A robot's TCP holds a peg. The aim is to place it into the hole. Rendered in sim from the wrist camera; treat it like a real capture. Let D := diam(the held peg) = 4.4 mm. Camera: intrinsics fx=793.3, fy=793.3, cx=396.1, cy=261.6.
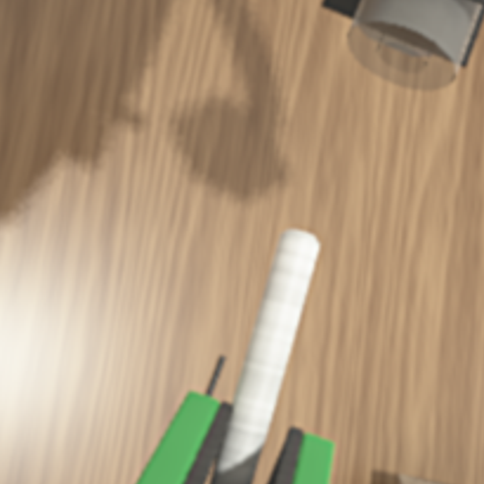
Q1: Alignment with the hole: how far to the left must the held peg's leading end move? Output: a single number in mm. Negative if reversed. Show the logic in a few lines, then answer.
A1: Tip at (301, 233), hole at (401, 58)
Gap along the axis ≈ 23.5 mm
Pushed straight in, it lands at (373, 53)
Its miss has a component of 27.3 px to the left
Scale that way ≈ 8.64 px/mm
Offset = 27.3 / 8.64 = 3.2 mm
So: -3.2

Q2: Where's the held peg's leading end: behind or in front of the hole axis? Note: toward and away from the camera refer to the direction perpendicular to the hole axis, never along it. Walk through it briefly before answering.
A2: Tip at (301, 233), hole at (401, 58)
Gap along the axis ≈ 23.5 mm
Pushed straight in, it lands at (373, 53)
Its miss has a component of 7.0 px away from the viewer
Scale that way ≈ 4.23 px/mm
Offset = 7.0 / 4.23 = 1.7 mm
So: Behind

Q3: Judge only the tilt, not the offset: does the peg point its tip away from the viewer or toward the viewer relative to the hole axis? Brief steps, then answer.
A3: If it were straight, the peg would be seen about 75° from end-on
It's seen about 81° from end-on
Its rear end leans 81 - 75 = 6° away from the viewer, so its tip points toward the viewer
So: Toward
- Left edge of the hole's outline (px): (377, 48)
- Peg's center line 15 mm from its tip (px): (263, 367)
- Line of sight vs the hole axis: 61°
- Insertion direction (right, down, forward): [0.33, -0.91, 0.26]
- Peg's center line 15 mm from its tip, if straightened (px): (250, 362)
